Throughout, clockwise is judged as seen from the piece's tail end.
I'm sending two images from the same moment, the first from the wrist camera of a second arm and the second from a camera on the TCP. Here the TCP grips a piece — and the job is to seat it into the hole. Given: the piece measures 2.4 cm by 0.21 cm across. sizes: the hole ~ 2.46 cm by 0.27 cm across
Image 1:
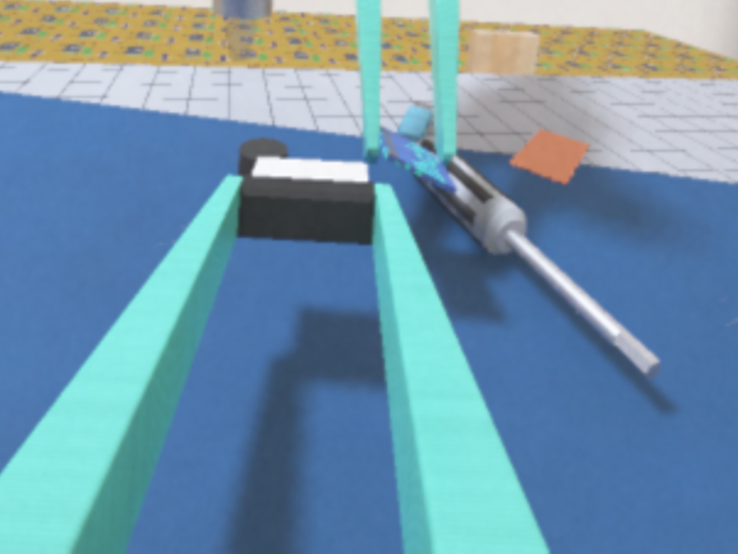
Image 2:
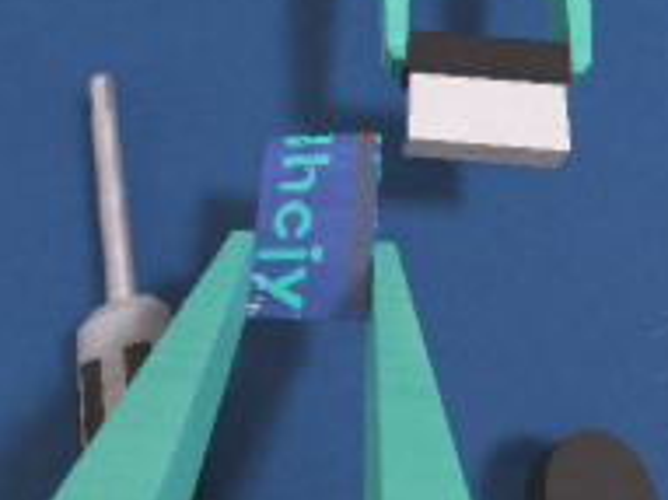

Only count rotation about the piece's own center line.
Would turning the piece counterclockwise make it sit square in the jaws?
no
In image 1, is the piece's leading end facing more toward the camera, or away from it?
toward
